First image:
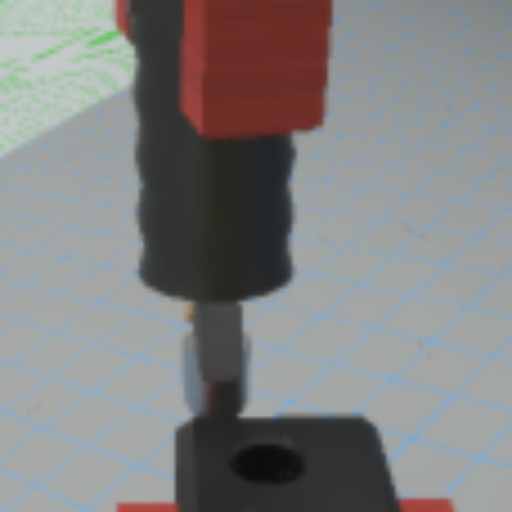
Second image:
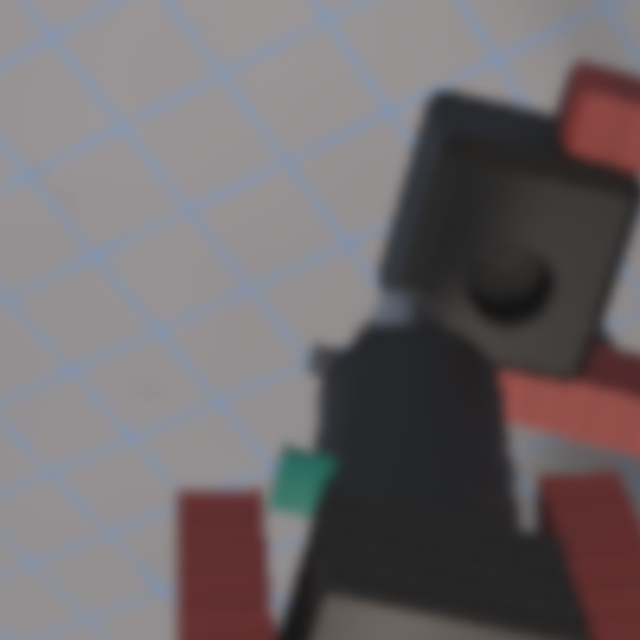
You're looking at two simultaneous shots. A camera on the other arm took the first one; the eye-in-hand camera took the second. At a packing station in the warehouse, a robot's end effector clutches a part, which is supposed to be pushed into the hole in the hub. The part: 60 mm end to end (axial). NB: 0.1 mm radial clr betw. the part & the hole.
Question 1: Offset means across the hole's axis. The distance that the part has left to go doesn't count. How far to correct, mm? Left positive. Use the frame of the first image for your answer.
-6 mm

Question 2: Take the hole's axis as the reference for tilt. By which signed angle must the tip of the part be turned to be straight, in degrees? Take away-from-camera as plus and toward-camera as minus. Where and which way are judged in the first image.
+3°

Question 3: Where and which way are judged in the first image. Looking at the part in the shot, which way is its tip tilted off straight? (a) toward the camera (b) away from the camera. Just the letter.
a

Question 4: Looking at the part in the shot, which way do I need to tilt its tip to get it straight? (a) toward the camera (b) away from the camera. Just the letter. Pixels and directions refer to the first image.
b

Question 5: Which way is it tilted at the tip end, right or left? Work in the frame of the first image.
right

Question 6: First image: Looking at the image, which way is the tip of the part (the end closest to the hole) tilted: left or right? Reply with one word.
right

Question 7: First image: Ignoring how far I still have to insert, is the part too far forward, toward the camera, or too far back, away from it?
It's too far back.

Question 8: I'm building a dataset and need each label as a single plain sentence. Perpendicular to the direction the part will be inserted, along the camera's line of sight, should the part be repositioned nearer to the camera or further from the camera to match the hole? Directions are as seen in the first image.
It should be repositioned nearer to the camera.

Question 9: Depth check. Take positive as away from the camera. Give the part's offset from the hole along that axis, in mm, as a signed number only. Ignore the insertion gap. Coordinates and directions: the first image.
+9
